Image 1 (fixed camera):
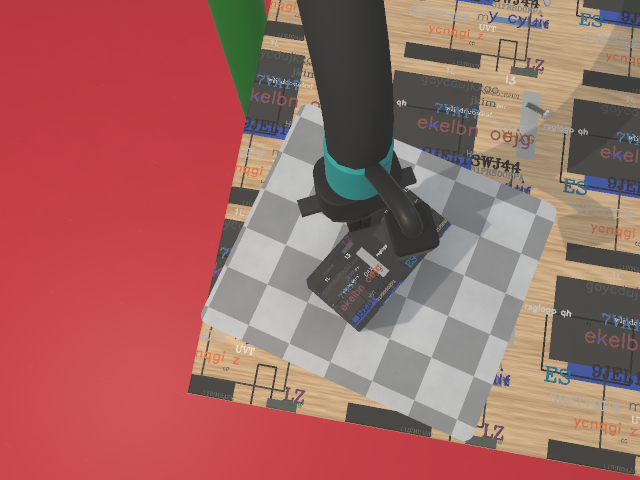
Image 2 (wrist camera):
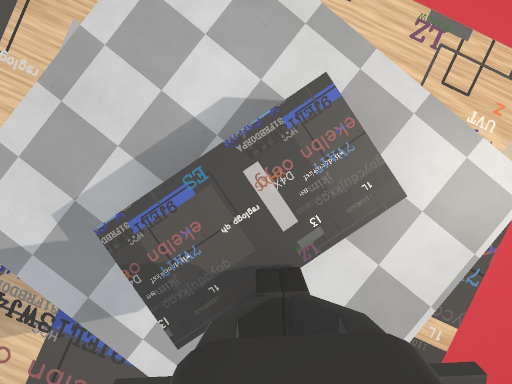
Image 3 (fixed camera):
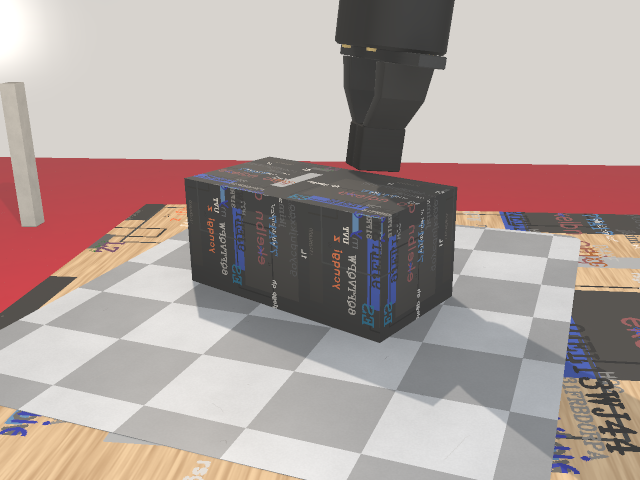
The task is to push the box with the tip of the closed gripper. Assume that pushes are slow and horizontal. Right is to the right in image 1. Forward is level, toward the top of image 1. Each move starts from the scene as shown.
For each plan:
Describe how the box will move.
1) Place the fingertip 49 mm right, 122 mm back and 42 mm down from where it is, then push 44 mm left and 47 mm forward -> It slides, and turns clockwise by about 30° (seen from above).
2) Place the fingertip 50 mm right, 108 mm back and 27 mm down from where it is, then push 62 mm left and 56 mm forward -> It slides, and turns clockwise by about 45° (seen from above).
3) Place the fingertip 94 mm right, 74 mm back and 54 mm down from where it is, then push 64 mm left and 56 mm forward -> It slides, and turns counterclockwise by about 20° (seen from above).
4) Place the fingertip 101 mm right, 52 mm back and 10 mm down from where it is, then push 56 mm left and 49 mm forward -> It slides, and turns counterclockwise by about 35° (seen from above).
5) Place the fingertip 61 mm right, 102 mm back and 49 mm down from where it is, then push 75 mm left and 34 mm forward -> It slides, and turns clockwise by about 45° (seen from above).
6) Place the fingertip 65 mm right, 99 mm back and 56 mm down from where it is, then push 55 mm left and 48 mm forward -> It slides, and turns clockwise by about 30° (seen from above).
